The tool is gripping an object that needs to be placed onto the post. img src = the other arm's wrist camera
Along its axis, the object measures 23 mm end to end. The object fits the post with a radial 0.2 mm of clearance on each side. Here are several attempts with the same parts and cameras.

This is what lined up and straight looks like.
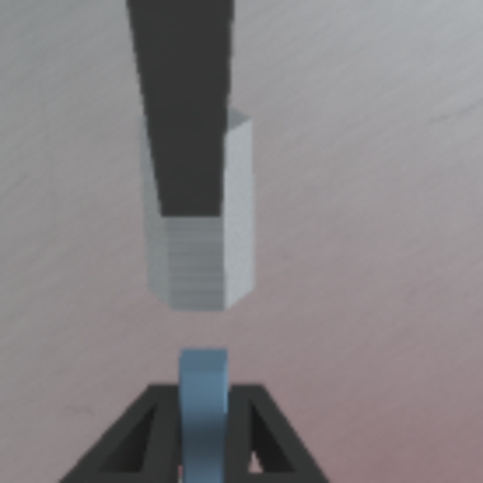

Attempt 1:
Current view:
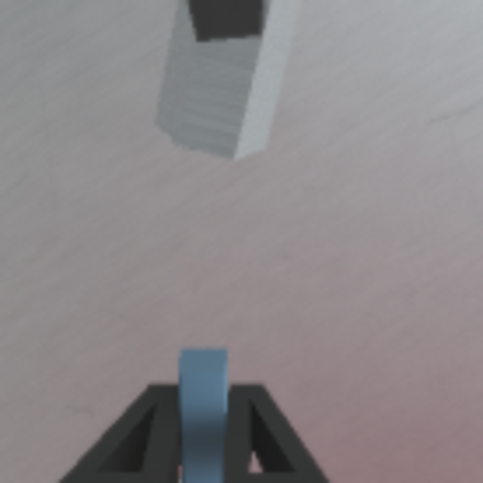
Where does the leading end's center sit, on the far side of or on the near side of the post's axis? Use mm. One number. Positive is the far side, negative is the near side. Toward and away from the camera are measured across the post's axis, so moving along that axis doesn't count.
0.6
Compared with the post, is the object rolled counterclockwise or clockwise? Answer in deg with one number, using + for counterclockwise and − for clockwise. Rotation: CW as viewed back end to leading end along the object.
-2
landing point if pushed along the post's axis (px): (215, 357)
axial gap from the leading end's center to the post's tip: 30.5 mm

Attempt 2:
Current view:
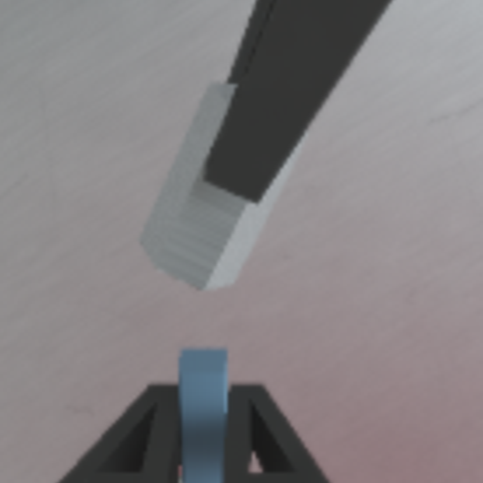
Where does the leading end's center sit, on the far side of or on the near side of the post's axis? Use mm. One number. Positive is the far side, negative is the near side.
3.1
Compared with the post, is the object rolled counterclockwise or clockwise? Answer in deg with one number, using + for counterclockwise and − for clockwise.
-5
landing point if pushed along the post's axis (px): (188, 348)
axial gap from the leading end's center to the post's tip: 12.8 mm

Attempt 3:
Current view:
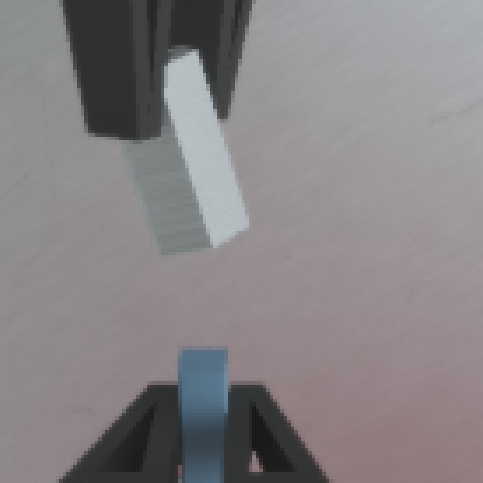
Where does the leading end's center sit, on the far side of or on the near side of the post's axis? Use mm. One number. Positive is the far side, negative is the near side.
3.6
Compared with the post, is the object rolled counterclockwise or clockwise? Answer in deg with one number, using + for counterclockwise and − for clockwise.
-12
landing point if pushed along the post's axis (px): (204, 346)
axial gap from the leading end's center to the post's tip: 16.4 mm

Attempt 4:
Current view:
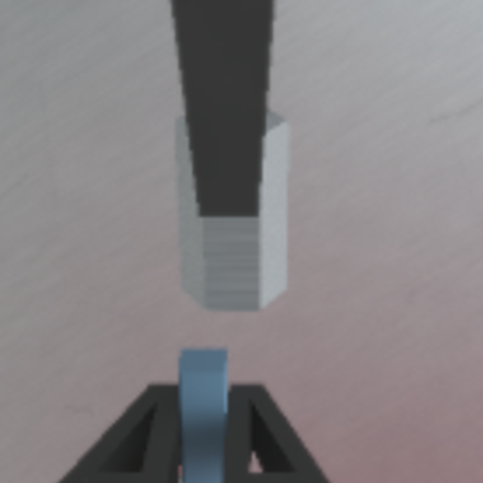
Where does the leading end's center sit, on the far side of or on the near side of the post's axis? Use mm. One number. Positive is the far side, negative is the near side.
0.4
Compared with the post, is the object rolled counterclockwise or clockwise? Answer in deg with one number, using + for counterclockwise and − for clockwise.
0
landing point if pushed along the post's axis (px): (234, 357)
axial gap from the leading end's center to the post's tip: 10.1 mm

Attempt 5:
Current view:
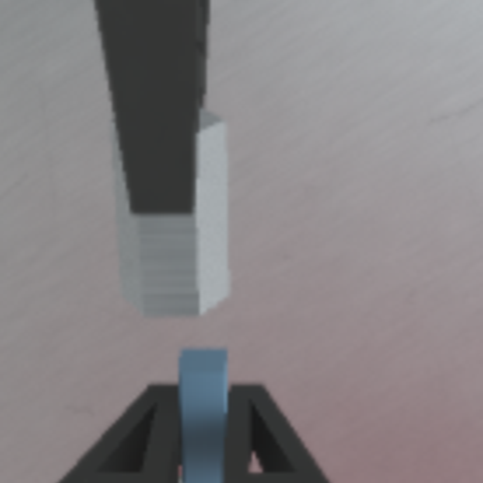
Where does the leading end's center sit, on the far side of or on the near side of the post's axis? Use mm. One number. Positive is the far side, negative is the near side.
-2.5
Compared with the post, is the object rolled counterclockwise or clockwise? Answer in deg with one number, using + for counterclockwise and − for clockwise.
0
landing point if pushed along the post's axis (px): (178, 370)
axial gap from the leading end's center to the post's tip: 10.8 mm

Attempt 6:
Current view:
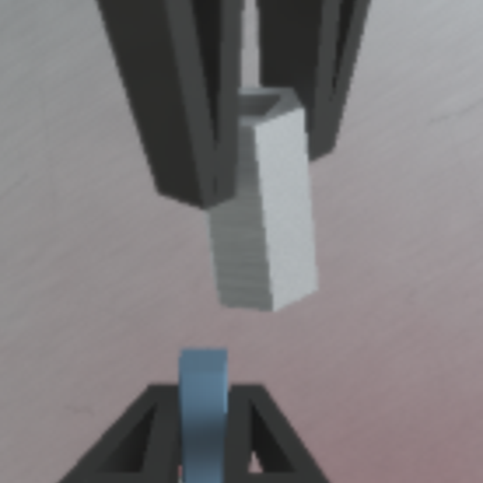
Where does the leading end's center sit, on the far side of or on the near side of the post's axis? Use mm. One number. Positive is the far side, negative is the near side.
-7.5
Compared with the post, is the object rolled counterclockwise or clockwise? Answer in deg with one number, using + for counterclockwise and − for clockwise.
-21
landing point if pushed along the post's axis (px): (264, 389)
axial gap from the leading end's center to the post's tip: 14.7 mm

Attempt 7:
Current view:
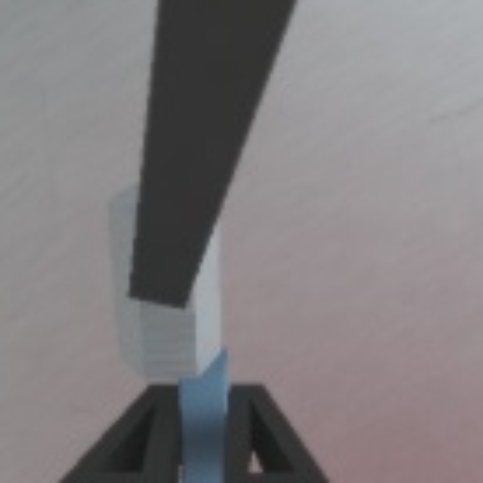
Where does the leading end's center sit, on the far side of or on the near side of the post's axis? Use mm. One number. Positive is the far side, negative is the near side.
0.8
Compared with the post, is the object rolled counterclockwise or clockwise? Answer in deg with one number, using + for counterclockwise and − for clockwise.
5
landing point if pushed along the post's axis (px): (170, 358)
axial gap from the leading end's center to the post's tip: 0.3 mm
